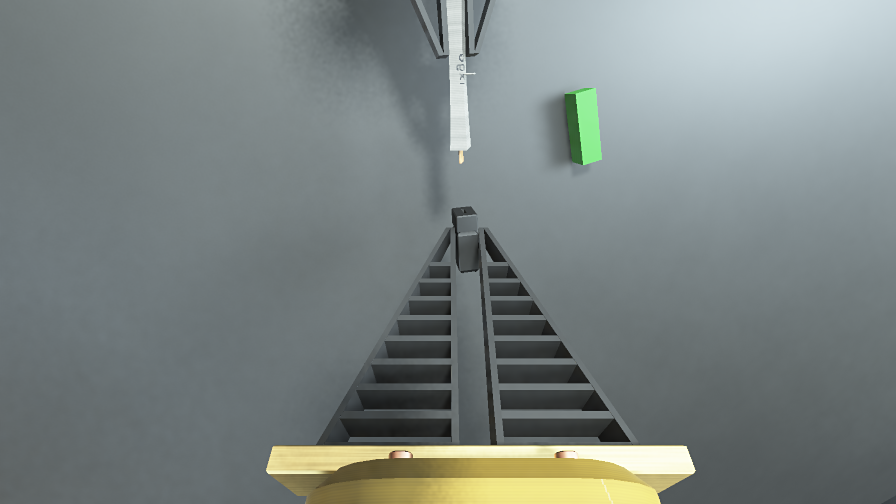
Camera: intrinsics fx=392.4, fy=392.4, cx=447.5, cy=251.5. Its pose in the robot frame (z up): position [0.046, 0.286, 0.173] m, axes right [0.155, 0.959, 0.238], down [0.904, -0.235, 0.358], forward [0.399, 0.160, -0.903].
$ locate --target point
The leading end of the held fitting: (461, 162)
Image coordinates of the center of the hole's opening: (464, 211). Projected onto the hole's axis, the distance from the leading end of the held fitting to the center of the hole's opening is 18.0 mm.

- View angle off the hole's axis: 73°
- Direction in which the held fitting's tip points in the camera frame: [0.05, 0.91, 0.41]
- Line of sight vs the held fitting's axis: 79°
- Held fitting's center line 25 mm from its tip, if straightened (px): (457, 90)
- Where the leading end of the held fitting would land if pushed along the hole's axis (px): (463, 208)
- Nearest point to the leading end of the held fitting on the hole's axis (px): (461, 164)

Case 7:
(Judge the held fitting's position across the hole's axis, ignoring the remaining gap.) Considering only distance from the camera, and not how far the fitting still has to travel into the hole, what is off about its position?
It is too far from the camera

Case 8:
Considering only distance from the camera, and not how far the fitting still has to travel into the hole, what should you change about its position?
Move it closer to the camera

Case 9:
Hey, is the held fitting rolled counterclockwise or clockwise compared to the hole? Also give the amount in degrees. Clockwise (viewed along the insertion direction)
Can't tell exactly from this view: somewhere between 39° clockwise and 2° clockwise. A closer look or another angle would help.

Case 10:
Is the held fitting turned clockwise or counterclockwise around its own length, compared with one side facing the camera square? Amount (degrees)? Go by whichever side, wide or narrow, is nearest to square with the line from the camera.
Can't tell exactly from this view: somewhere between 28° clockwise and 9° counterclockwise. A closer look or another angle would help.

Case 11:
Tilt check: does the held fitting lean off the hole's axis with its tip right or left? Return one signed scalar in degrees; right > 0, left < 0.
-1

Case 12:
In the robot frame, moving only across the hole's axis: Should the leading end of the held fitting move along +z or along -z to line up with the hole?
+z

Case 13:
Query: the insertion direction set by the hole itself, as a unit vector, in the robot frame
[1.00, -0.09, 0.00]

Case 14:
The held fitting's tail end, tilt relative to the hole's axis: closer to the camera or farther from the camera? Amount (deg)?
2° closer

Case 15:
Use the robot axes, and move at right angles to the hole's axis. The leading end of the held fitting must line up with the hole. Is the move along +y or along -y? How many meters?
0.001 m -y

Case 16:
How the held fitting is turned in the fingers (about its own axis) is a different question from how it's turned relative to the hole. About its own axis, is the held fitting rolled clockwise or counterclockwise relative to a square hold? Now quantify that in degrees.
Hard to tell from this view: somewhere between 36° clockwise and 1° counterclockwise. I'd look again from closer, or from another side.

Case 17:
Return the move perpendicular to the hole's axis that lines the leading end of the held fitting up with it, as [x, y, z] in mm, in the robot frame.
[-0.1, -0.9, 3.6]

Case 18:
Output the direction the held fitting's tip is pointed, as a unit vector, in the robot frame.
[0.99, -0.10, -0.03]
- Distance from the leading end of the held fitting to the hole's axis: 0.004 m
